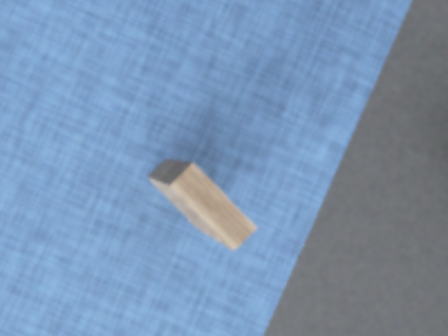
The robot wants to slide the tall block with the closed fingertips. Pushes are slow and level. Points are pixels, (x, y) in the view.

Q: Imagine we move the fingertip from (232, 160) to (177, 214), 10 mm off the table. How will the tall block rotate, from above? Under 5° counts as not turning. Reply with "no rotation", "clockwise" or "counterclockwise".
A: clockwise
